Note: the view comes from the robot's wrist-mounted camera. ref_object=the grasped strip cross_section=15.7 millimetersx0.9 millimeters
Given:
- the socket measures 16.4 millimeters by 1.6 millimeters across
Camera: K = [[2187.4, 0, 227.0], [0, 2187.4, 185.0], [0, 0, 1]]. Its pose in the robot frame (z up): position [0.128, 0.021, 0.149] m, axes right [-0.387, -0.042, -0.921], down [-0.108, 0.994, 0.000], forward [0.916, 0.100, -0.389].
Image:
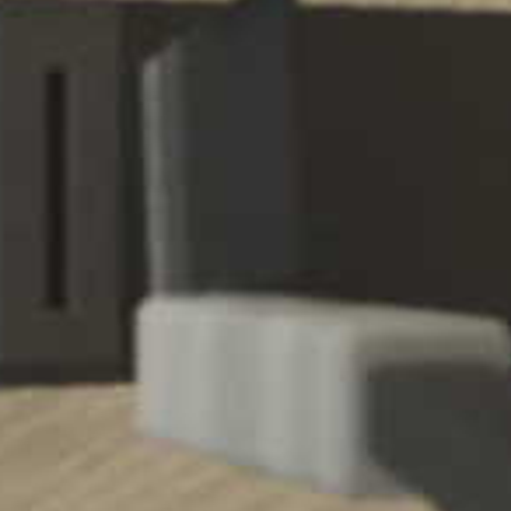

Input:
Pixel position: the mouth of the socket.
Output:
(59, 191)

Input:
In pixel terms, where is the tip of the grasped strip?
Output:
(154, 190)

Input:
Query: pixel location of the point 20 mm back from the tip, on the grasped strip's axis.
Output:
(234, 146)

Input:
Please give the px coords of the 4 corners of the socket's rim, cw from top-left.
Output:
(47, 71), (70, 71), (70, 311), (47, 311)

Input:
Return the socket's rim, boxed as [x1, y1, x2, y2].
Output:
[47, 71, 70, 311]

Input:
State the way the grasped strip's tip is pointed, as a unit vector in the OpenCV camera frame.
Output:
[-0.25, 0.12, 0.96]

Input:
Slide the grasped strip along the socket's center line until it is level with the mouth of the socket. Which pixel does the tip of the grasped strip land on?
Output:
(80, 189)

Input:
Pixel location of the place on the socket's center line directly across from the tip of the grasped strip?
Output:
(131, 192)

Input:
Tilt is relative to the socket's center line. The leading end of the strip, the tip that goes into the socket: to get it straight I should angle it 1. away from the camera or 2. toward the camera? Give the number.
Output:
2

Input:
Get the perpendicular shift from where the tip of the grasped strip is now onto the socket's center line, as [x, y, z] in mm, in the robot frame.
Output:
[0.0, 0.1, 1.5]

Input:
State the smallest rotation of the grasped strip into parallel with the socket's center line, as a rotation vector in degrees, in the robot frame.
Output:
[1, -8, -7]

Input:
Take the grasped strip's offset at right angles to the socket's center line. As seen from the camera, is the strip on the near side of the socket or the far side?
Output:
far

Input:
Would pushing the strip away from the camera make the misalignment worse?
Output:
Yes

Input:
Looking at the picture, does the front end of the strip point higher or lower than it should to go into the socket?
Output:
lower

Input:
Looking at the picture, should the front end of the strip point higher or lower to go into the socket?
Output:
higher

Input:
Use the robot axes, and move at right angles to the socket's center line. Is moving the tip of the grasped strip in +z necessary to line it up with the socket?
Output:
yes
